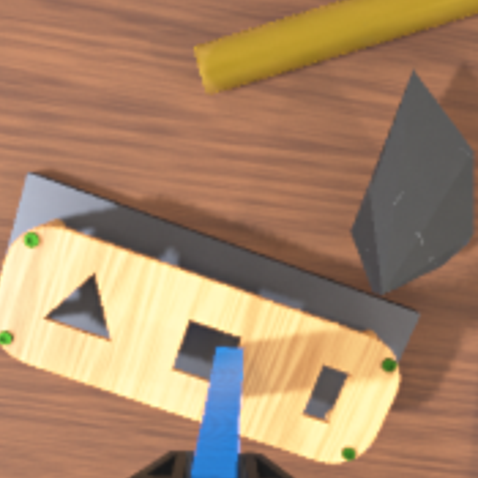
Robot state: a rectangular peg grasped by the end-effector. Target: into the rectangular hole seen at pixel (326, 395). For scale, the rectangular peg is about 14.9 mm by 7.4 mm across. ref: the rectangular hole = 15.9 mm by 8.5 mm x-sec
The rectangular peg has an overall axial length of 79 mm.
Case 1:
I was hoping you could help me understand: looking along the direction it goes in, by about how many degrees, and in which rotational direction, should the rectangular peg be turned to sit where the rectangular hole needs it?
18° clockwise

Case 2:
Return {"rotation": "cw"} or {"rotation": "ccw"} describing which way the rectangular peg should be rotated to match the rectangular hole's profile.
{"rotation": "cw"}

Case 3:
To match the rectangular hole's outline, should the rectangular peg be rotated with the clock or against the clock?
with

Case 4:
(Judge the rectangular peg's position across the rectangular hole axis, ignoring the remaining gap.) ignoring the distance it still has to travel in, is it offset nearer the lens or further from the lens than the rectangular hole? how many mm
nearer the lens, 12.6 mm

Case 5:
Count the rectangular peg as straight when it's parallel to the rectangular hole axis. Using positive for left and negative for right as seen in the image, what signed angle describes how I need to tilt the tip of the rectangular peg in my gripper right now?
2°

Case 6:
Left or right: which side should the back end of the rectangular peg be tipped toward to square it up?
Right

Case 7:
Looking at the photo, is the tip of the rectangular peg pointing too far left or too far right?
It's pointing too far right.

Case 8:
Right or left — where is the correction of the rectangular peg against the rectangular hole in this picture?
Right

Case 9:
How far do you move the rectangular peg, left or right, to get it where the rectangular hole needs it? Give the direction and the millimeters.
24.8 mm right

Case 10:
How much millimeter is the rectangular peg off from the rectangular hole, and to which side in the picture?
24.8 mm to the left
